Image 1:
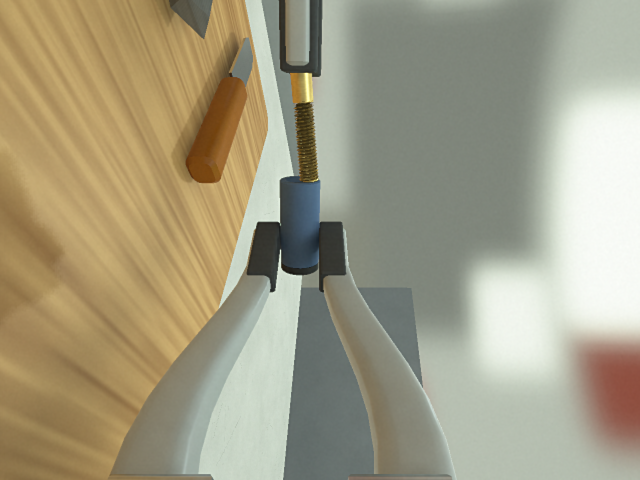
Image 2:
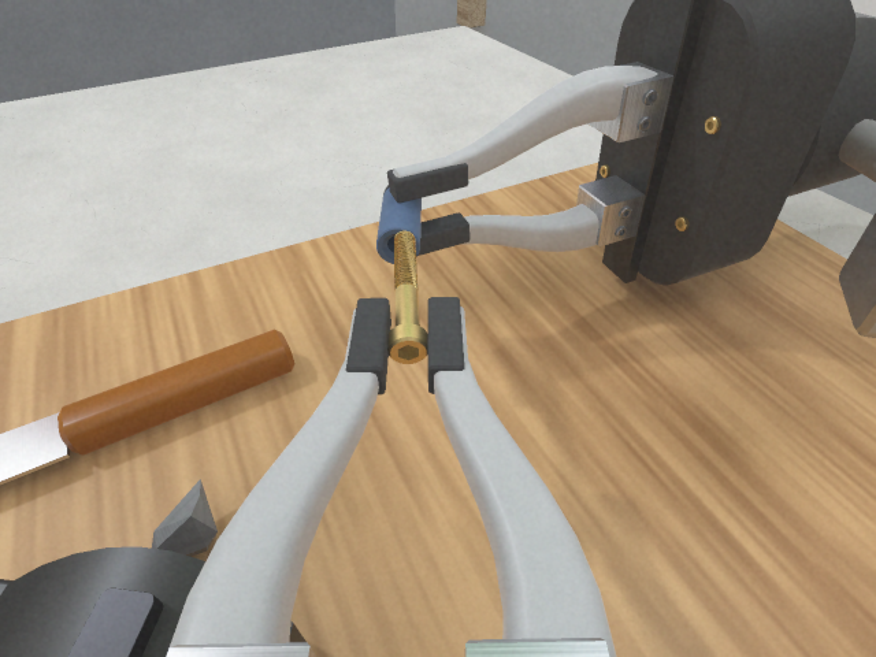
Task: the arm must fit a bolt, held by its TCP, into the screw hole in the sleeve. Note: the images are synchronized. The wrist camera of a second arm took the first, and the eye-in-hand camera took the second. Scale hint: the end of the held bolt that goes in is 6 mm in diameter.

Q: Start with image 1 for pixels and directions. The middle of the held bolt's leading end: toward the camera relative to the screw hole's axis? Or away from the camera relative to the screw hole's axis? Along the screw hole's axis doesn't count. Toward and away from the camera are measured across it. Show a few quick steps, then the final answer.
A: Image 1: tip at (309, 180), screw hole at (299, 179)
Image 2: tip at (404, 238), screw hole at (398, 247)
Let g be the gap along the axis, d the offset away from image 1's camera, and s the offset to the right in image 1
s ≈ 2.8 mm
In image 1 it looks -0.1 mm out along the axis: 0.98 g + 0.2 d = -0.1
In image 2 it looks 1.6 mm across the axis (right is positive): -0.97 d - 0.23 s = 1.6
Solving: g = 0.4 mm, d = -2.3 mm
So: toward
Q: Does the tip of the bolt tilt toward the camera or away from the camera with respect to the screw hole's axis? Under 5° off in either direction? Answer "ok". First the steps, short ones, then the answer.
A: If it were straight, the bolt would be seen about 78° from end-on
It's seen about 76° from end-on
Its back end leans 78 - 76 = 2° toward the camera, so its tip points away from the camera
So: ok
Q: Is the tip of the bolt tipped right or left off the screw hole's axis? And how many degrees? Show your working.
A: Tip at (309, 180)
20 mm back along its center line: (303, 110)
If it were straight, that would be at (309, 110)
The difference has a component of 6.1 px left
At about 3.54 px/mm, that's 6.1 / 3.54 = 1.7 mm
Its back end leans asin(1.7 / 20) = 5° that way, so its tip points right
So: right, 5°
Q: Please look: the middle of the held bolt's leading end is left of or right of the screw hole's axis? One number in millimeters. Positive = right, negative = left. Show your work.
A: Tip at (309, 180), screw hole at (299, 179)
Gap along the axis ≈ 0.4 mm
Pushed straight in, it lands at (309, 181)
Its miss has a component of 9.2 px right
Scale that way ≈ 3.26 px/mm
Offset = 9.2 / 3.26 = 2.8 mm
So: 2.8
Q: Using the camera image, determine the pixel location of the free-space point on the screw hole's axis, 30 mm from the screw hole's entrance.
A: (300, 73)
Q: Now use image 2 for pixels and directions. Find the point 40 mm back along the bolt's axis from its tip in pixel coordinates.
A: (408, 345)
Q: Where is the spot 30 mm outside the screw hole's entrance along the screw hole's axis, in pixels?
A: (392, 315)
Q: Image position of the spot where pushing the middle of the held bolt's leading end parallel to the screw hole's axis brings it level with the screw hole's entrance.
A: (404, 238)
